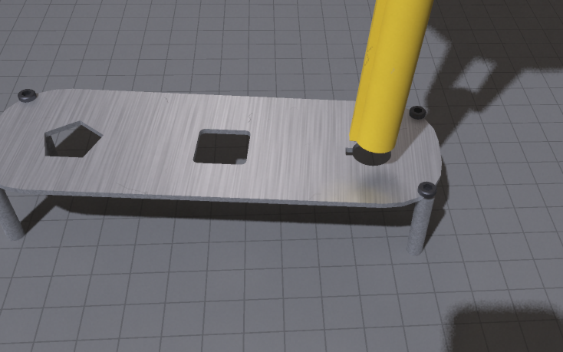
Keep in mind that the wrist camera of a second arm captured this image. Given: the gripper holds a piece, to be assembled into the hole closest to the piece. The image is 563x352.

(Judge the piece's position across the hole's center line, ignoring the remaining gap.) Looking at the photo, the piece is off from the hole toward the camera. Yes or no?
Yes
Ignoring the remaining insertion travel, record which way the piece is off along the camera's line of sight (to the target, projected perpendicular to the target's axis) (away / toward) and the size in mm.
Toward, 5 mm
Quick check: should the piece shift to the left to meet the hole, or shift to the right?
It should shift to the left.
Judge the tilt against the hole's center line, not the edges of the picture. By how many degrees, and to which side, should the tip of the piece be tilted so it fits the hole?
5.3° to the right
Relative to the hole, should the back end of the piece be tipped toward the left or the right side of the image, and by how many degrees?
Toward the left side, 5.3 degrees
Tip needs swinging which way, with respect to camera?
Away from the camera.
